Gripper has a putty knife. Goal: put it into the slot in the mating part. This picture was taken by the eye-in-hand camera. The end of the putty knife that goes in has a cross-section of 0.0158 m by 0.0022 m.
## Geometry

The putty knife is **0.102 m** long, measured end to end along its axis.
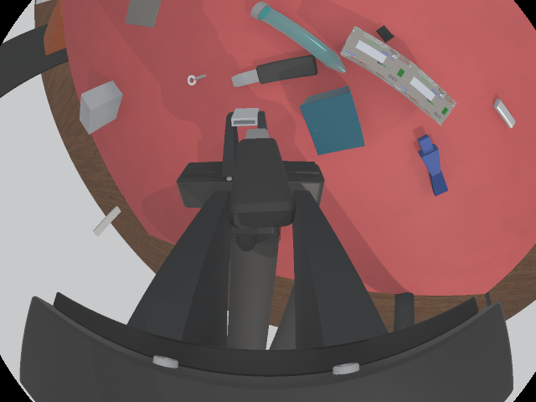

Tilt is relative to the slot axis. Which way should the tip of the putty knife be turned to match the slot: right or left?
Right

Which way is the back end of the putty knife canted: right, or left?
It's canted right.

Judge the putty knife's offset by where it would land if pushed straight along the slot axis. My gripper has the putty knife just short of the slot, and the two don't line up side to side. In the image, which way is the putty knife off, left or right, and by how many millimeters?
Right, 11 mm

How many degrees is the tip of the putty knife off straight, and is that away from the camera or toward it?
9°, away from the camera

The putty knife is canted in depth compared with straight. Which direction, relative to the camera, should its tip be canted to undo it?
Toward the camera

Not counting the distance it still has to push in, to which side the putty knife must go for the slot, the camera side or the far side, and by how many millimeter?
To the camera side, 2 mm.
